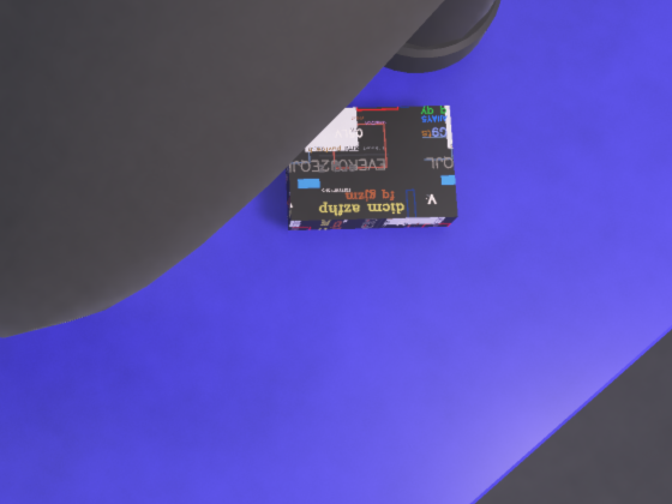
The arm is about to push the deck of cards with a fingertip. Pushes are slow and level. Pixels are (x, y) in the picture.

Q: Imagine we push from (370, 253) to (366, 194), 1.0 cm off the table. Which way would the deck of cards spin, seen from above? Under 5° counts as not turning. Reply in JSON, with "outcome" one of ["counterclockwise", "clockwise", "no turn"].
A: {"outcome": "no turn"}
